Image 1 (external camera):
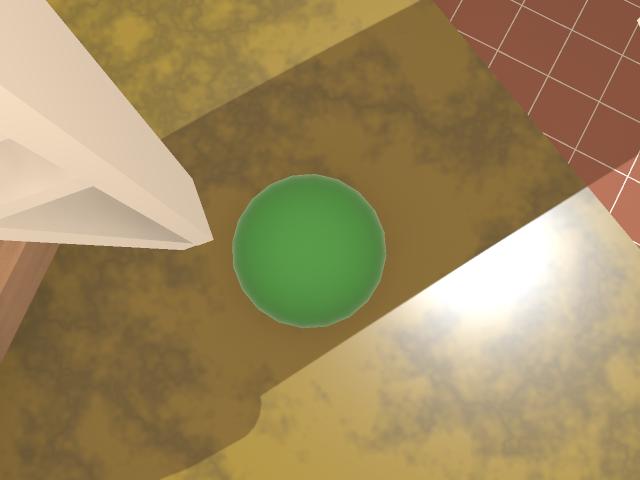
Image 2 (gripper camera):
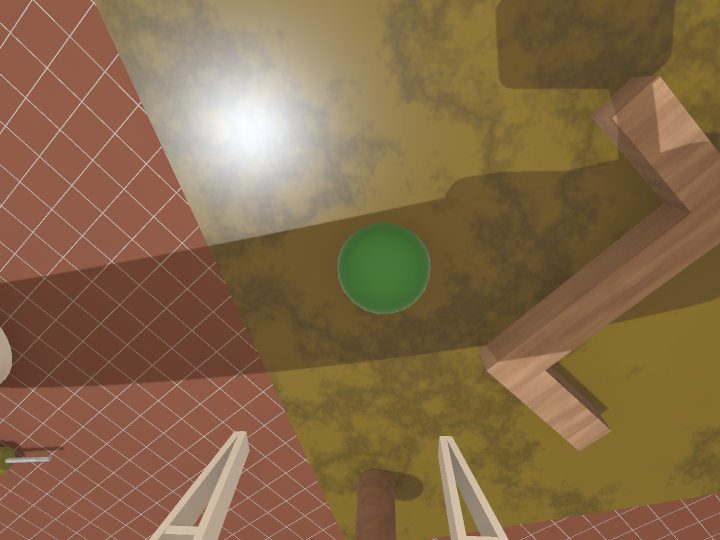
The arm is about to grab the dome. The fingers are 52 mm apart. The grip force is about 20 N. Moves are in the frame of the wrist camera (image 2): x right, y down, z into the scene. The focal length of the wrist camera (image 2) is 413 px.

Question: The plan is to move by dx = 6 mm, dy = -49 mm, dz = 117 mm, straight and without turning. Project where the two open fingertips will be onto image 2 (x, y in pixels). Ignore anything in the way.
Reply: (315, 266) and (408, 267)

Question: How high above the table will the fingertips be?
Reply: 29 mm

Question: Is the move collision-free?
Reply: Yes.
